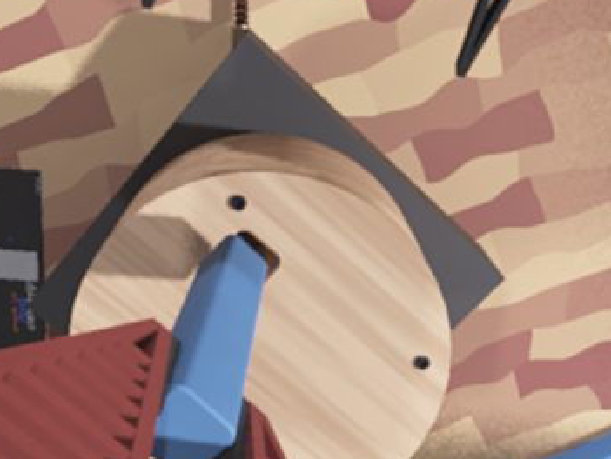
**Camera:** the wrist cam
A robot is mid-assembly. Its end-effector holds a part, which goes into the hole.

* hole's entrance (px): (244, 262)
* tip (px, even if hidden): (233, 266)
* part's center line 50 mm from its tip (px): (210, 339)
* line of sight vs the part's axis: 18°
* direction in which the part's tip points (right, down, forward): [0.05, -0.42, 0.91]
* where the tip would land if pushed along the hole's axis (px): (235, 253)
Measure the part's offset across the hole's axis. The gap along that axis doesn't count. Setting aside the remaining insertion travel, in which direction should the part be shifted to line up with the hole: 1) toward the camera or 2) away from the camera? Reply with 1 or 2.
2
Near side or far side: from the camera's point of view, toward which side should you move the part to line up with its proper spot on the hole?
Far side
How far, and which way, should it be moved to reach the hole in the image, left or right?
3 mm right
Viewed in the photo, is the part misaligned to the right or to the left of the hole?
Left
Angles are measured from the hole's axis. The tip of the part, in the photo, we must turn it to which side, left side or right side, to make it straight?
left
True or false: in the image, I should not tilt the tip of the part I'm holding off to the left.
False
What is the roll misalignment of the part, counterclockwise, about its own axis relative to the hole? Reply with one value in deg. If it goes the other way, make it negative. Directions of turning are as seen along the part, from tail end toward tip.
-3
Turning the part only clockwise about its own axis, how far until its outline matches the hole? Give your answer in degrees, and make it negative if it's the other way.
-3
